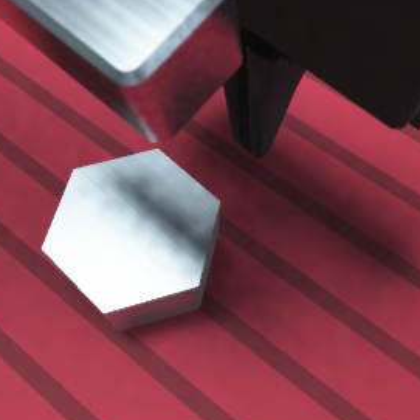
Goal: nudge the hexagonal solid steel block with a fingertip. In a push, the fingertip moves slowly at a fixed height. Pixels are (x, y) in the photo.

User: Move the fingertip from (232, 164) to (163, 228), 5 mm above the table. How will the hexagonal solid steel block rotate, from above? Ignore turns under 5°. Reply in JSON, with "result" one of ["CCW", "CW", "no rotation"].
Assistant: {"result": "no rotation"}
